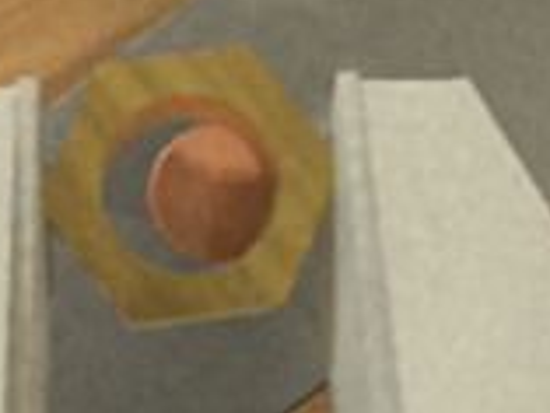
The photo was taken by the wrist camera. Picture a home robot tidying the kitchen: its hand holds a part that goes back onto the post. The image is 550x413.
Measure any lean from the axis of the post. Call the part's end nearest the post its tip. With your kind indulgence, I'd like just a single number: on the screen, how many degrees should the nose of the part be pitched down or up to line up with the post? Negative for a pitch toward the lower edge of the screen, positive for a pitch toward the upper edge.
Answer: +7°
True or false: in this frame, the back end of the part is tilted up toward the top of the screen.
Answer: True
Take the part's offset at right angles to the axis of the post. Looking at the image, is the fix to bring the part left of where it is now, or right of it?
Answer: The fix is to bring it right.
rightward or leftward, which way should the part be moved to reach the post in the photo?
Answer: rightward
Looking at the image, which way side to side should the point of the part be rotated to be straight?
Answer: Right
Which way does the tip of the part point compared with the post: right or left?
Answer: Left
